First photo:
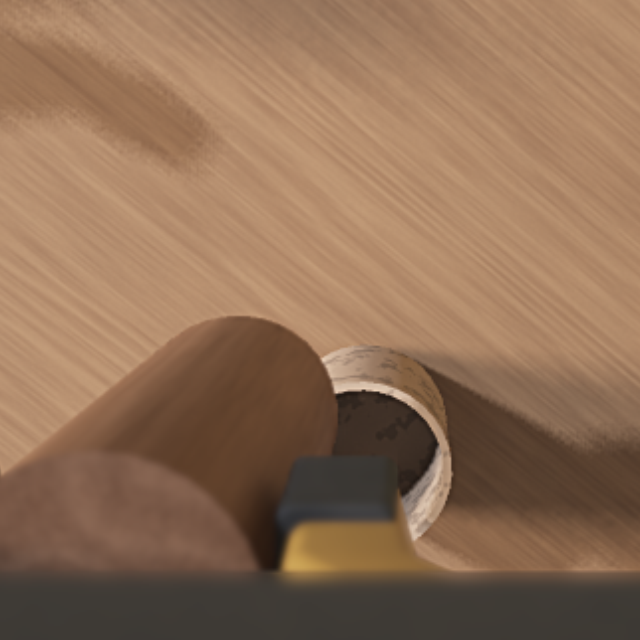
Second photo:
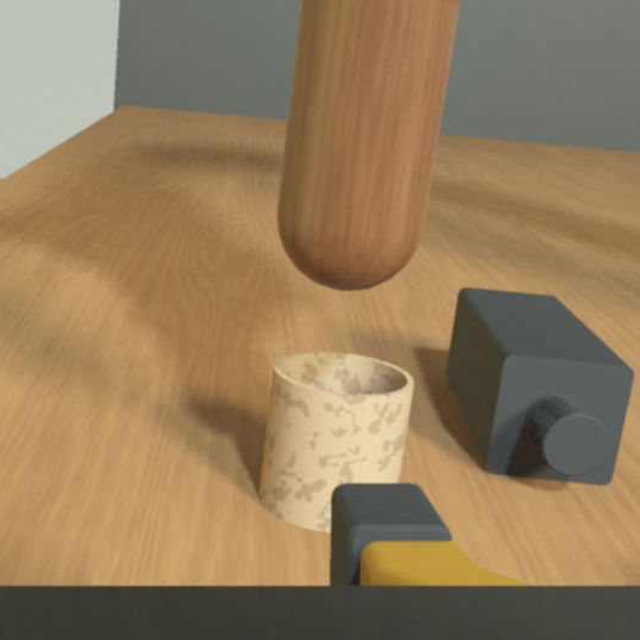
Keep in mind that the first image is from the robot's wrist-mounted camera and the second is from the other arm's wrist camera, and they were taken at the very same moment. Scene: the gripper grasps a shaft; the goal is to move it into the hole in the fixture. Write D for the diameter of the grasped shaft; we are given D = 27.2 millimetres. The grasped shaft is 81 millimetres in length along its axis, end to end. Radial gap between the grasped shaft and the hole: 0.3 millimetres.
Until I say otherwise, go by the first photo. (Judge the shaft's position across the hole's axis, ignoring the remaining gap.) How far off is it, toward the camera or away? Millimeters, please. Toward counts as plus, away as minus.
+14 mm

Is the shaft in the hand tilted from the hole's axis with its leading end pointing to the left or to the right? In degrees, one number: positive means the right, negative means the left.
2

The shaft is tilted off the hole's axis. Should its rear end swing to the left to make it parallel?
no

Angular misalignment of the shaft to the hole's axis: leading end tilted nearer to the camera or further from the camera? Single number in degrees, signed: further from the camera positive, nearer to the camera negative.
0

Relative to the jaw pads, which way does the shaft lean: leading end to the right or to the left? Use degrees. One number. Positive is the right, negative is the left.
2
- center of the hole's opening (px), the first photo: (360, 470)
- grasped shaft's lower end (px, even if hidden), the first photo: (253, 393)
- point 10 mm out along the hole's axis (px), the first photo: (358, 489)
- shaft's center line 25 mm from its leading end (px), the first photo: (222, 437)
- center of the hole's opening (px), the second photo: (343, 372)
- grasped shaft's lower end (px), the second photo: (340, 287)
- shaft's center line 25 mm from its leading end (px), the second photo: (358, 155)
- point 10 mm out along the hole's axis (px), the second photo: (349, 328)
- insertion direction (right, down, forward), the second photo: [-0.09, 0.95, 0.29]
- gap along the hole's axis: 24 mm
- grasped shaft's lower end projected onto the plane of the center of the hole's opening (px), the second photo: (325, 407)
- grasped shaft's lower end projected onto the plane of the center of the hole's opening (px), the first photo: (271, 358)

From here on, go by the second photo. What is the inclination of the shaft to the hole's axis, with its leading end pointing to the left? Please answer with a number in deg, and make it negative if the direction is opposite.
1
